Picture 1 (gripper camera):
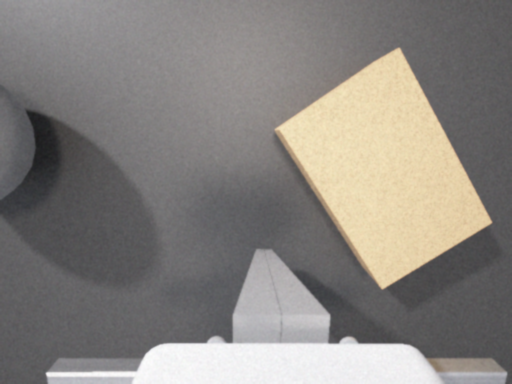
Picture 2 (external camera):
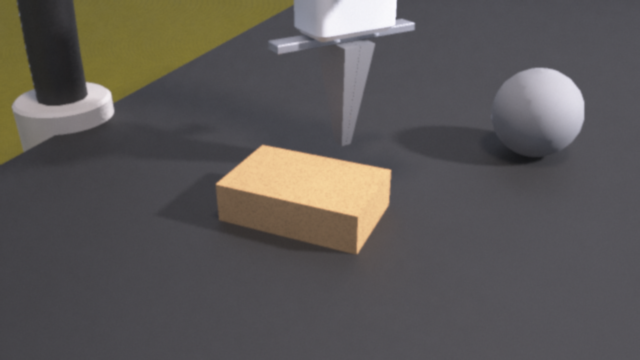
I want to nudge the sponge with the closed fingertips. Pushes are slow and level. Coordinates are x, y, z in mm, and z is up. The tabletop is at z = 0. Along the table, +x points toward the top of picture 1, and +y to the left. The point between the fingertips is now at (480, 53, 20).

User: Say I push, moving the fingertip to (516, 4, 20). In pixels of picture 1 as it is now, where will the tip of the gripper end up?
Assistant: (353, 193)

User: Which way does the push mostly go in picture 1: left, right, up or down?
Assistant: right

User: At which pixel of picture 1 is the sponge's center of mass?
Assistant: (377, 174)

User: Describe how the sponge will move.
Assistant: It slides along with almost no turn.

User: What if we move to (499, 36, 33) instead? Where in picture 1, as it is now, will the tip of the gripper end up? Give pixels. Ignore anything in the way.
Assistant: (298, 232)

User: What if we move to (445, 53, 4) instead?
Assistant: (261, 297)

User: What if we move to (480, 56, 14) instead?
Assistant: (257, 253)

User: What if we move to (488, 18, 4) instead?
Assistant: (319, 233)

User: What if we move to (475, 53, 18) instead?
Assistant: (263, 263)

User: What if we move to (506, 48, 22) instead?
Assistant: (273, 213)
